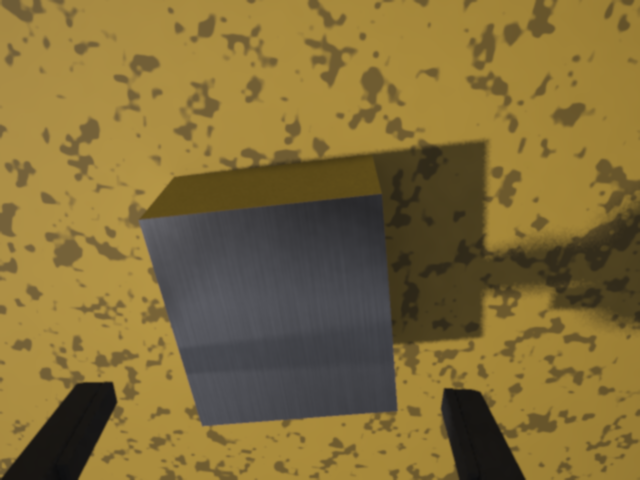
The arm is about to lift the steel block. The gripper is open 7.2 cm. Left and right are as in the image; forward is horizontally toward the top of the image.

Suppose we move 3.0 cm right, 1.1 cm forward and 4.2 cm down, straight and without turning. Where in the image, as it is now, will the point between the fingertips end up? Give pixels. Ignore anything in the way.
(394, 261)

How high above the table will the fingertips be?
-0.8 cm

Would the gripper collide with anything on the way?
Yes

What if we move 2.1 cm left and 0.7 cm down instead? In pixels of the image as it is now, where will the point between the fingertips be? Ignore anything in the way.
(191, 370)

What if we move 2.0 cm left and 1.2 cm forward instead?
(183, 348)

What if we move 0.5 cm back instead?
(279, 410)

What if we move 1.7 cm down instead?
(284, 346)
